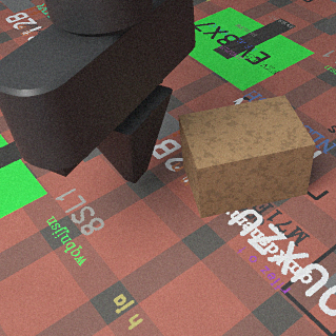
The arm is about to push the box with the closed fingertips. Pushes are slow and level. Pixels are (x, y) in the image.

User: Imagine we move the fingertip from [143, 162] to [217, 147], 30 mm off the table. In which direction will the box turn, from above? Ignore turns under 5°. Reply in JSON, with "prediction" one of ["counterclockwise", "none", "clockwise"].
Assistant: {"prediction": "none"}
